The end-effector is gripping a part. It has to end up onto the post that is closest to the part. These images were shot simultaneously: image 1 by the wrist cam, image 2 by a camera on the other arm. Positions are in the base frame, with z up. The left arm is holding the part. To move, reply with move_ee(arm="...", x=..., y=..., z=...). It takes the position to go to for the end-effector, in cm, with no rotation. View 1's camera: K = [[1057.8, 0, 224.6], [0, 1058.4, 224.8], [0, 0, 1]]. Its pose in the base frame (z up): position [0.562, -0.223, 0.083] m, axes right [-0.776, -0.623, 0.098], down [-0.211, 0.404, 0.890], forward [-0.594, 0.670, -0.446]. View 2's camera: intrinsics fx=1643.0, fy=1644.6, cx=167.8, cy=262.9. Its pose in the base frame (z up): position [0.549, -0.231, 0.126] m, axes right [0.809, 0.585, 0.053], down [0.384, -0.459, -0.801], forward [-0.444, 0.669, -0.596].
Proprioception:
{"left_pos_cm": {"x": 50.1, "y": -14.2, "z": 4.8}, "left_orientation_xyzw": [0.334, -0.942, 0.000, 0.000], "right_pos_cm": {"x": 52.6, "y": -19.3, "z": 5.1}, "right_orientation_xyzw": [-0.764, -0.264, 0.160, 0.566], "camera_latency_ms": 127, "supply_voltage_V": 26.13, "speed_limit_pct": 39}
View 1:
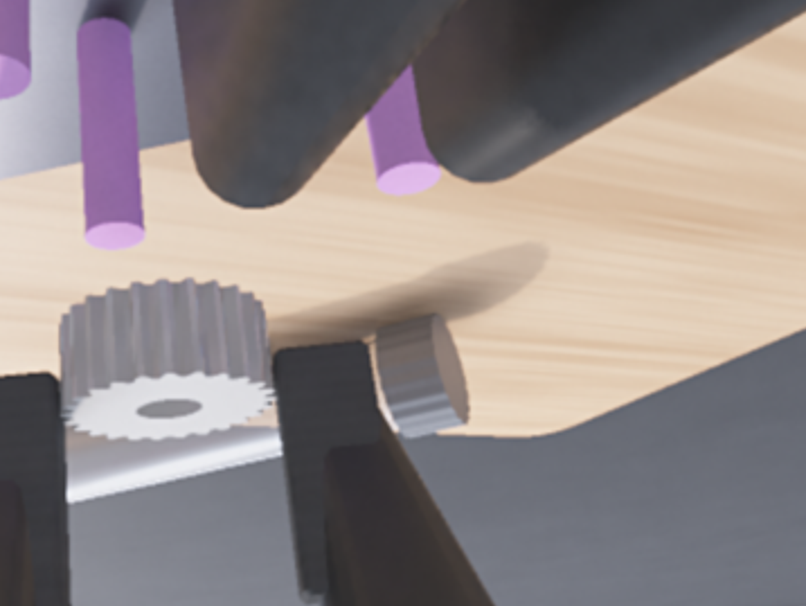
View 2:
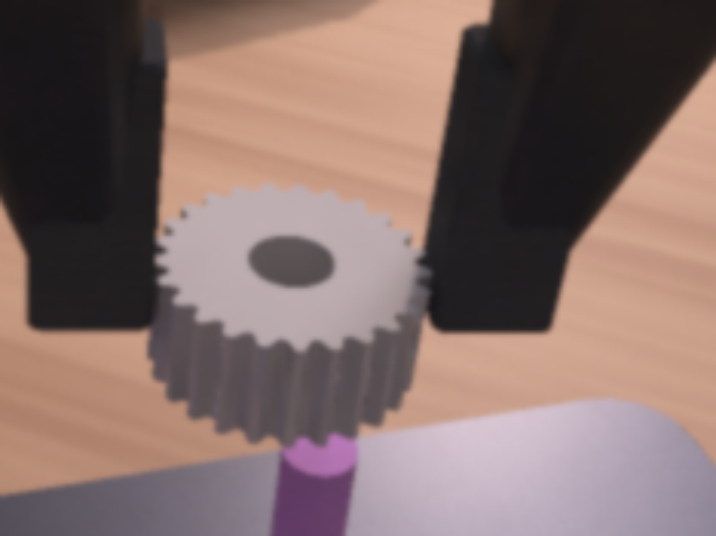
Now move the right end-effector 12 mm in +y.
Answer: move_ee(arm="right", x=52.6, y=-18.1, z=5.1)
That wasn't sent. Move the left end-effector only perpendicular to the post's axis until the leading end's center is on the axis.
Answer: move_ee(arm="left", x=50.4, y=-13.9, z=4.8)
